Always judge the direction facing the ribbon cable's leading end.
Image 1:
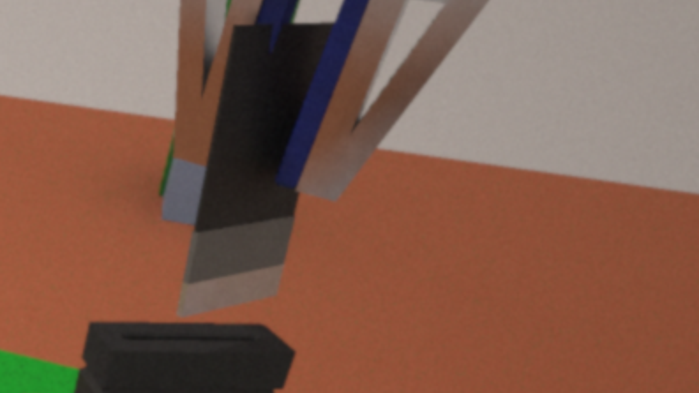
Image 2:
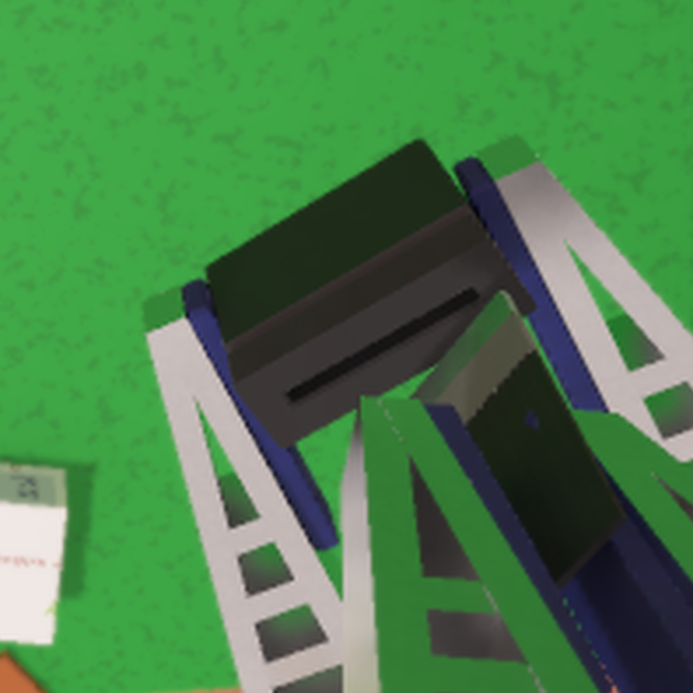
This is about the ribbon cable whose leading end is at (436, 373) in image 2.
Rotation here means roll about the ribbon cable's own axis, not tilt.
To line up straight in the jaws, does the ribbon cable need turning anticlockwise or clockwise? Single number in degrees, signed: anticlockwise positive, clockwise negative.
-26.9
